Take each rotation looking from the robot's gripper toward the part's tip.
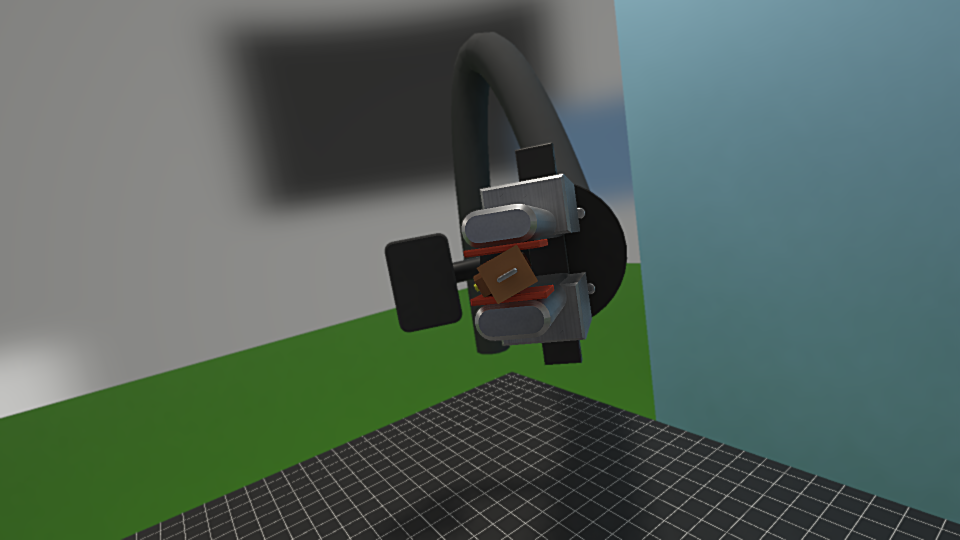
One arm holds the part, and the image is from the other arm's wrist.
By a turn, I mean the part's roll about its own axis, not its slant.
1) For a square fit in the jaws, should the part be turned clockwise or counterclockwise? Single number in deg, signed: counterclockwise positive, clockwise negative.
22
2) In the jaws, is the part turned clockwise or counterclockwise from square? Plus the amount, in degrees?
22° clockwise
